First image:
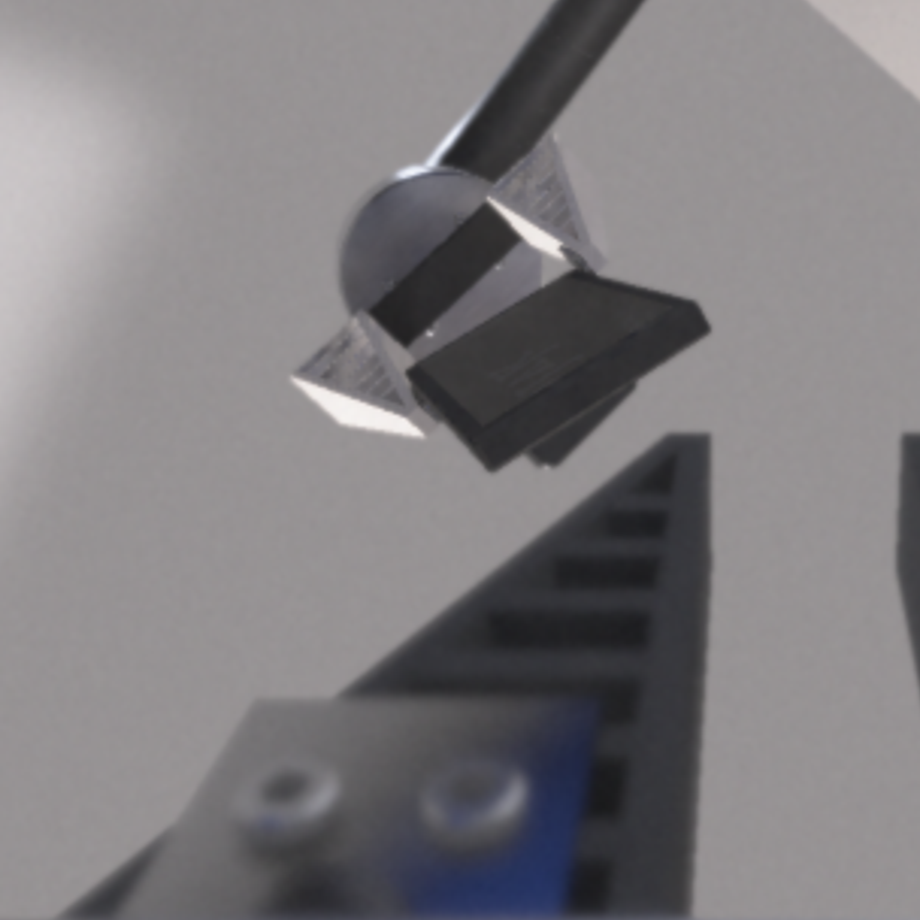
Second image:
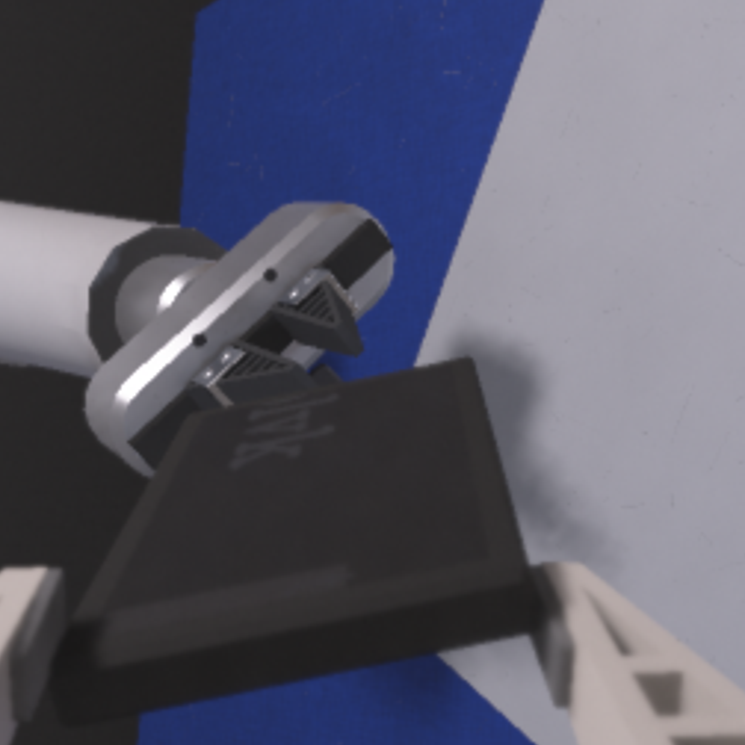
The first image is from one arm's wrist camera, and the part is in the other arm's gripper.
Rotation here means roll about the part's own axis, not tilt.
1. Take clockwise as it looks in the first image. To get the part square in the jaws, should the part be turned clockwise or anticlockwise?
anticlockwise

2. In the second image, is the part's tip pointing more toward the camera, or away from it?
away

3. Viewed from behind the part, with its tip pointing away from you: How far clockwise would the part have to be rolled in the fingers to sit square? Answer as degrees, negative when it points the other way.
13

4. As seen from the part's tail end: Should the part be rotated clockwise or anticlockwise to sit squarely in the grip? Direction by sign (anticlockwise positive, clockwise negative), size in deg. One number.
-13

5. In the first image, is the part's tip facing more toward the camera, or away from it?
toward

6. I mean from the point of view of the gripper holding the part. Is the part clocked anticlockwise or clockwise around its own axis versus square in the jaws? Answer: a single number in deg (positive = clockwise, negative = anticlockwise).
-13
